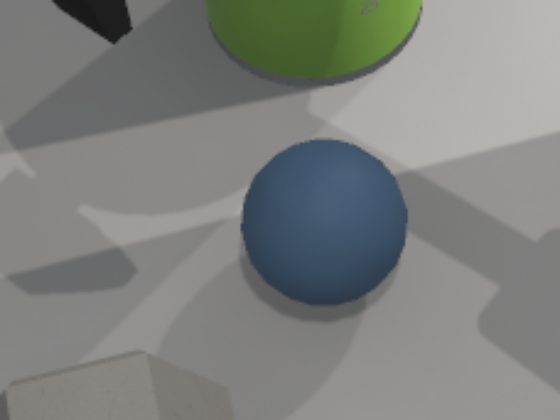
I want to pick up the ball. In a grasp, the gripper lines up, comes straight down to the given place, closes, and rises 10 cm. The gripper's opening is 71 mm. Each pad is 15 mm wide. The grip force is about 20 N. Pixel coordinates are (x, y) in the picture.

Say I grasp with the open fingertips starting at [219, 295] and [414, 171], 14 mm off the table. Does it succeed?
Yes.
